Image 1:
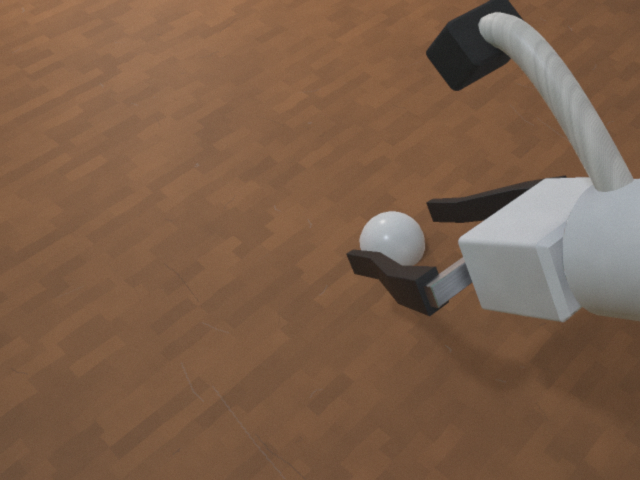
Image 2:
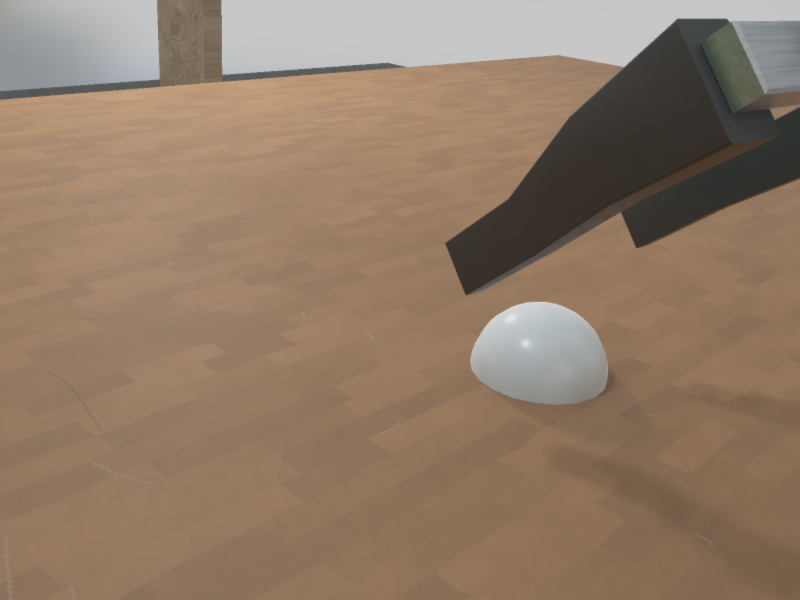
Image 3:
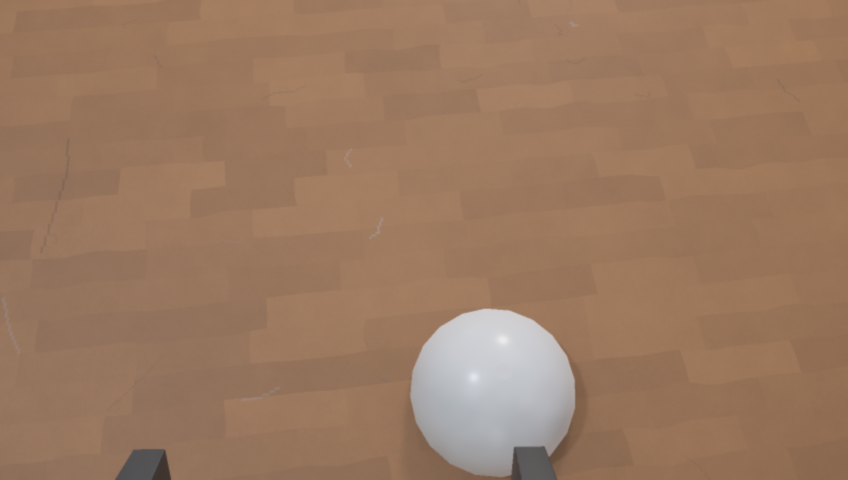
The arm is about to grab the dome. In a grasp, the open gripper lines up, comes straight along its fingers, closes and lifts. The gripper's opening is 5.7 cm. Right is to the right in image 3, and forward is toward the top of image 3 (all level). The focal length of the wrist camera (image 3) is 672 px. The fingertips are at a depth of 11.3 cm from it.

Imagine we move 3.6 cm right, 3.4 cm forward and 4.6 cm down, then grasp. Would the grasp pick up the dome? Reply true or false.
true

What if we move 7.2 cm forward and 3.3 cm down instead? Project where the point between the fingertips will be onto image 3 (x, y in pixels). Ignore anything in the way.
[366, 191]
